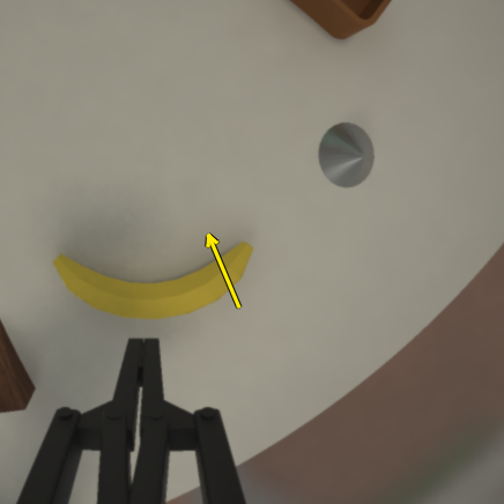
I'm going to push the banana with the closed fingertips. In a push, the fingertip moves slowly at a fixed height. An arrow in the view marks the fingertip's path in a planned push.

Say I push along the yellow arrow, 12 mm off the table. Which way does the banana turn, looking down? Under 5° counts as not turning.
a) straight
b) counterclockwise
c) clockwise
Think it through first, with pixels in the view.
The push goes from (238, 306) to (208, 235).
In the view, it goes mostly up.
The center of mass is at (154, 290).
The push's line passes right of the center of mass.
Pushing up, right of the center of mass, turns it counterclockwise.
Answer: b
